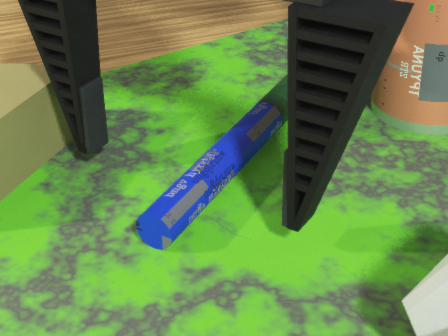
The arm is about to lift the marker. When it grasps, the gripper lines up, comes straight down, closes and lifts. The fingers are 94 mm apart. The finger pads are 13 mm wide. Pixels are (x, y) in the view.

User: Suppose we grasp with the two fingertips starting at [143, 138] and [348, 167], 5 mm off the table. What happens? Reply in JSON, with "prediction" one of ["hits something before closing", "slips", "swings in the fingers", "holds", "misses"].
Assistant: {"prediction": "holds"}
